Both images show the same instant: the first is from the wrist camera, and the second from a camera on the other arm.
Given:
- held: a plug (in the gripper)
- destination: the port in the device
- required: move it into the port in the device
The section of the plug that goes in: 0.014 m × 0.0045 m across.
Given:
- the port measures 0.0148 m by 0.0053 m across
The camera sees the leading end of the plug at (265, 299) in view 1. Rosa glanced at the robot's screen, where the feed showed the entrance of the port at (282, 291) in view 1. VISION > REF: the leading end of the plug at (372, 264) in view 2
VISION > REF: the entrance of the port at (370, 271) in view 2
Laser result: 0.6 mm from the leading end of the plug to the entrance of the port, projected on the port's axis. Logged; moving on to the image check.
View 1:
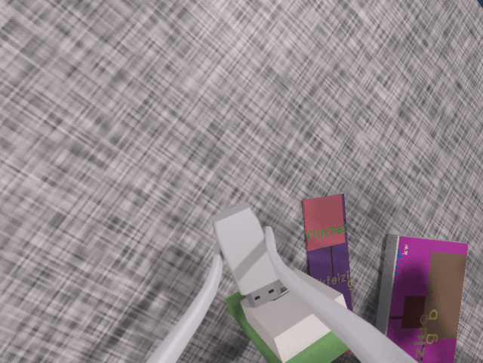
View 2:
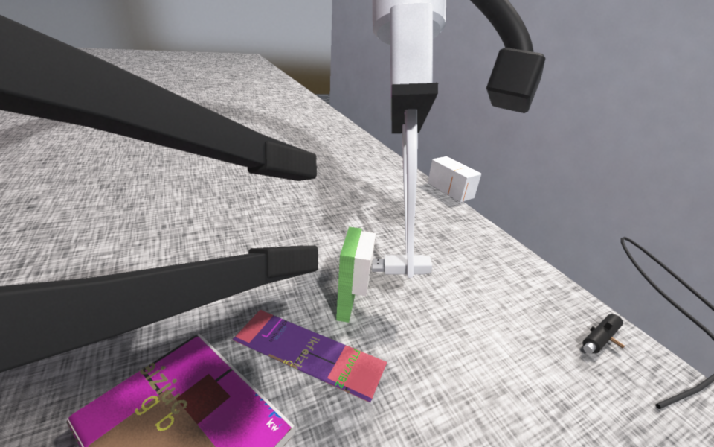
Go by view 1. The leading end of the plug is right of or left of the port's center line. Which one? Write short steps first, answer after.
Tip at (265, 299), port at (282, 291)
Gap along the axis ≈ 0.6 mm
Pushed straight in, it lands at (266, 300)
Its miss has a component of 17.6 px left
Scale that way ≈ 2.39 px/mm
Offset = 17.6 / 2.39 = 7.4 mm
Answer: left
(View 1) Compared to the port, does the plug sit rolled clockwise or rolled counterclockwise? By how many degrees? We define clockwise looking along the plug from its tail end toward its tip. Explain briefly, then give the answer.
Across its tip, its midline runs from (250, 306) to (281, 292)
Matched to the port, that would run from (251, 308) to (279, 290)
So it's rolled about 13° clockwise
Answer: clockwise, 13°
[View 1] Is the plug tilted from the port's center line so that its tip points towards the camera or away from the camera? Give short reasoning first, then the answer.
If it were straight, the plug would be seen about 59° from end-on
It's seen about 51° from end-on
Its tail end leans 59 - 51 = 8° towards the camera, so its tip points away from the camera
Answer: away
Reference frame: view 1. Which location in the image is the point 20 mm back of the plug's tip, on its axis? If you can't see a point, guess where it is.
(249, 260)
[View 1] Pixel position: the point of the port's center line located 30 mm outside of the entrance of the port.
(259, 227)
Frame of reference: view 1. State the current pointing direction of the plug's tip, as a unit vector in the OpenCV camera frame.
[0.34, 0.89, 0.30]
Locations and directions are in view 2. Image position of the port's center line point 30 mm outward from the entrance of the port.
(412, 277)
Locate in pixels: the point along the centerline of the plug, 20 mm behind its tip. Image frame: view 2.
(399, 264)
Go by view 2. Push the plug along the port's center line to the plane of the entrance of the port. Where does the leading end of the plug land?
(371, 264)
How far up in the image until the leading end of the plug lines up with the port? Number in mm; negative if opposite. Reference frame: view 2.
-4.7
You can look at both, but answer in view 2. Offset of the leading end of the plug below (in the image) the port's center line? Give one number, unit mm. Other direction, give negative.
-4.7
